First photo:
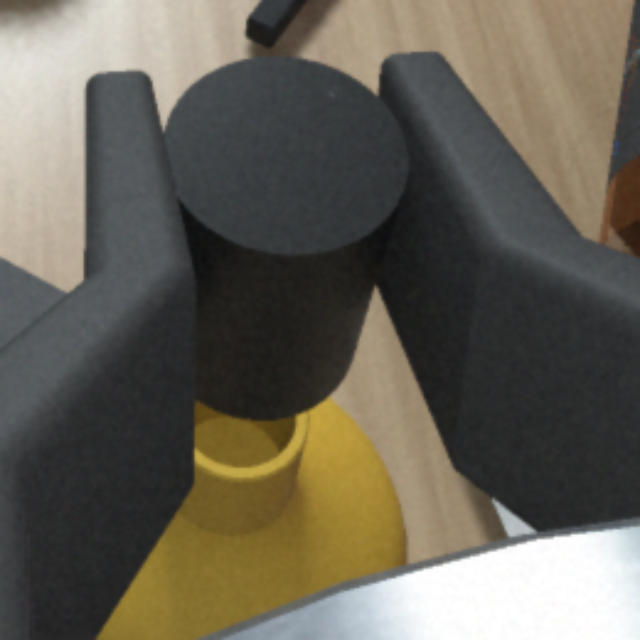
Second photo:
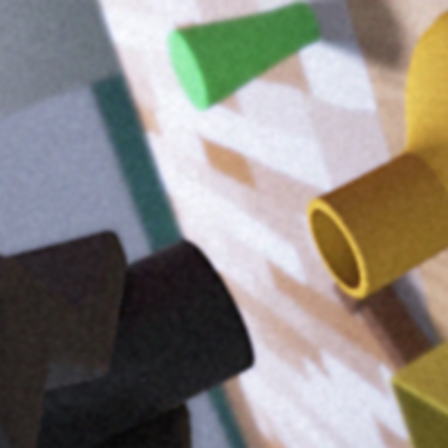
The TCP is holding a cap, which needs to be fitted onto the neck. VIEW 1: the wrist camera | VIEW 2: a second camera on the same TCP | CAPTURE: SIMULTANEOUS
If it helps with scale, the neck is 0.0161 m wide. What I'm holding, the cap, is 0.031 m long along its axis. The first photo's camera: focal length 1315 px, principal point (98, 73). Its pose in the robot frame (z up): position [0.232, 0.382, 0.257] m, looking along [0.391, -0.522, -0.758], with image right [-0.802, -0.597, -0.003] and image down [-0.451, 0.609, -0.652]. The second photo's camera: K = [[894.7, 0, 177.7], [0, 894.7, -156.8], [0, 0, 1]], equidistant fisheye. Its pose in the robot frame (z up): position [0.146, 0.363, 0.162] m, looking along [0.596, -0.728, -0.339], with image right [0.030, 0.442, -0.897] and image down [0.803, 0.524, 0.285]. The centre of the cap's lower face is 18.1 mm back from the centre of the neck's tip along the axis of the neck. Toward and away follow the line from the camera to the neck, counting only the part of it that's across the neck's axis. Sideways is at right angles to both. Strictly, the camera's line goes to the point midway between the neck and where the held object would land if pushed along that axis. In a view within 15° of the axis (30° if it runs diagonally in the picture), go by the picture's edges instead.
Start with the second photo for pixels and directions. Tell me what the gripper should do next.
It's lined up and straight, so push it straight on.
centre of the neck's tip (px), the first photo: (238, 411)
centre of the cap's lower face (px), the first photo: (254, 327)
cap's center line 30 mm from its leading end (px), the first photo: (283, 155)
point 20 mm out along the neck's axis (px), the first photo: (253, 320)
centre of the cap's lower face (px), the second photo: (218, 303)
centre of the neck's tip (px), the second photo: (335, 249)
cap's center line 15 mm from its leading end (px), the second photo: (116, 350)
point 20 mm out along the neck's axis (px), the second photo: (207, 312)
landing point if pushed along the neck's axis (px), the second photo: (333, 247)
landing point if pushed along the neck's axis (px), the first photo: (240, 409)
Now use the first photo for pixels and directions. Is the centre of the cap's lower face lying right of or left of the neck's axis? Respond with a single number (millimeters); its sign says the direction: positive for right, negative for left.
0
